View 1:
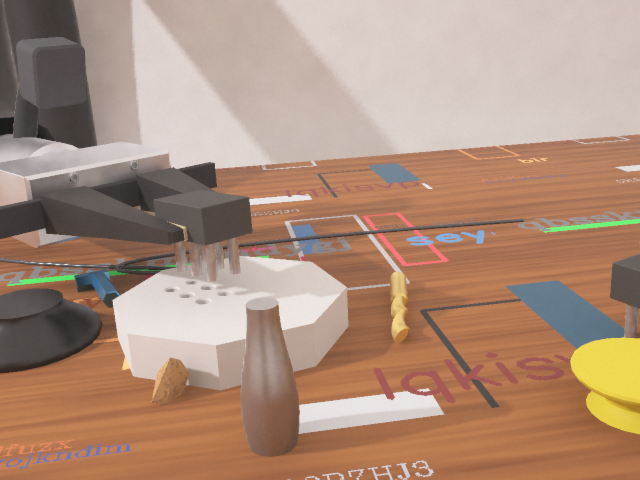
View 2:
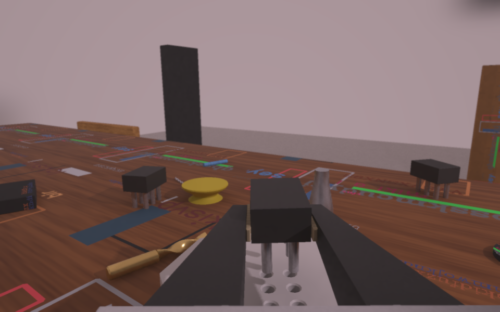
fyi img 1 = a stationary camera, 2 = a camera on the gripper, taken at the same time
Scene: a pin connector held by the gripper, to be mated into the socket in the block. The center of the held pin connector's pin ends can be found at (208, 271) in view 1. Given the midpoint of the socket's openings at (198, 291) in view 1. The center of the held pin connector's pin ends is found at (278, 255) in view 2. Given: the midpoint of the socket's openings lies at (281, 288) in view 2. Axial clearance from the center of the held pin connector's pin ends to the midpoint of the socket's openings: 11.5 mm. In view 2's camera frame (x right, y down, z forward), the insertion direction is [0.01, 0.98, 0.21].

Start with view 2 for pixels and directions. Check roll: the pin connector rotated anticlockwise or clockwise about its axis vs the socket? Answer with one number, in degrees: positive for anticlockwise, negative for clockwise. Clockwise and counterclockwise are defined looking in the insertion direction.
-2
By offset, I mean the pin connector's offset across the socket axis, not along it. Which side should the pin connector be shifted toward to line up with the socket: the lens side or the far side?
the lens side
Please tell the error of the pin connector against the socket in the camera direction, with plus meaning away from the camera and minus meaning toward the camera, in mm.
+9 mm
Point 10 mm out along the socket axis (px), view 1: (195, 270)
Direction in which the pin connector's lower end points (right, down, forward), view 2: [0.04, 0.96, 0.26]
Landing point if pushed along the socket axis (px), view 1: (211, 295)
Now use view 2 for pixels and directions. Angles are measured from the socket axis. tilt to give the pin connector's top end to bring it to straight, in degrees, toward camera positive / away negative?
-3°
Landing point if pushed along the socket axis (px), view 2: (278, 276)
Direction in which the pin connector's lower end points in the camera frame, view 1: [0.07, 0.97, 0.24]
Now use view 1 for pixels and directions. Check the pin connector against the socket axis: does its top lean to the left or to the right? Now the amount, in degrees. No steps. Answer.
0°
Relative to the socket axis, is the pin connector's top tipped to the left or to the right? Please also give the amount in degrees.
0°
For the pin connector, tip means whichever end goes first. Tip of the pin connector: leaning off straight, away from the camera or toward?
Toward
